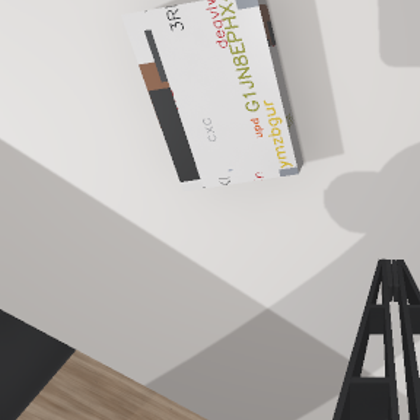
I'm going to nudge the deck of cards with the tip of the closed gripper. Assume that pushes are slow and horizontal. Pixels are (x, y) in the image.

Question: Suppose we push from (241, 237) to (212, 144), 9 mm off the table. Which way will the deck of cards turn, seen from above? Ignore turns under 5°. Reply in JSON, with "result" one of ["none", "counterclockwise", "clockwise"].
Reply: {"result": "clockwise"}
